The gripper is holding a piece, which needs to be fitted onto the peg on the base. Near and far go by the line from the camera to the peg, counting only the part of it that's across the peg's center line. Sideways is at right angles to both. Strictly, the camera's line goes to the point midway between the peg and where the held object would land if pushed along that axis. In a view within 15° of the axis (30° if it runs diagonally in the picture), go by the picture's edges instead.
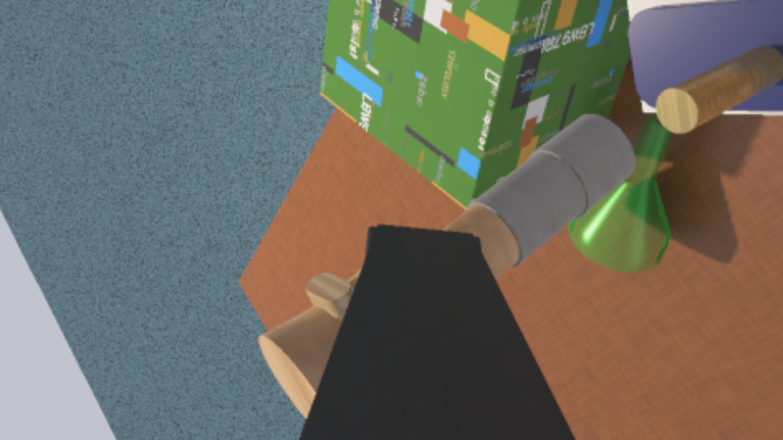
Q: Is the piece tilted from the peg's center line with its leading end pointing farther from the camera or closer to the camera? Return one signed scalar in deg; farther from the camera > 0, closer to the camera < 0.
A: -12.0

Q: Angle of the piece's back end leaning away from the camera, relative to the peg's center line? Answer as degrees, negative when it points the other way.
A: +12.0

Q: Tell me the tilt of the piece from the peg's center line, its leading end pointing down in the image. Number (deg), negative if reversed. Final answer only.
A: -9.1

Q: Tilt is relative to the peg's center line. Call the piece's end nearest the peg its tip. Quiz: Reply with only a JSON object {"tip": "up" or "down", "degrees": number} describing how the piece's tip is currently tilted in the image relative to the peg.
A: {"tip": "up", "degrees": 9.1}

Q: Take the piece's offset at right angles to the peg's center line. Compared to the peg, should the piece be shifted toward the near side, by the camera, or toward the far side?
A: Toward the far side, 3 mm.

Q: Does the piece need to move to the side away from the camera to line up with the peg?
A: Yes

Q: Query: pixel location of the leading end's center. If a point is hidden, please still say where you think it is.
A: [604, 146]

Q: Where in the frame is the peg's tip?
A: [676, 111]

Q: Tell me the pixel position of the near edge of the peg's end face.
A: [694, 101]

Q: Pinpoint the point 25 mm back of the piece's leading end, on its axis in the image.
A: [521, 212]

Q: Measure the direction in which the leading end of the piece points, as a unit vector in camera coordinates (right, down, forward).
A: [0.73, -0.50, 0.46]

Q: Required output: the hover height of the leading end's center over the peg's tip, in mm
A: 32

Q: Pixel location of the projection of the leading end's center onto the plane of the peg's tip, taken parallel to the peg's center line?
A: [686, 104]

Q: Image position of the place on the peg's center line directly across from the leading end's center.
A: [594, 153]
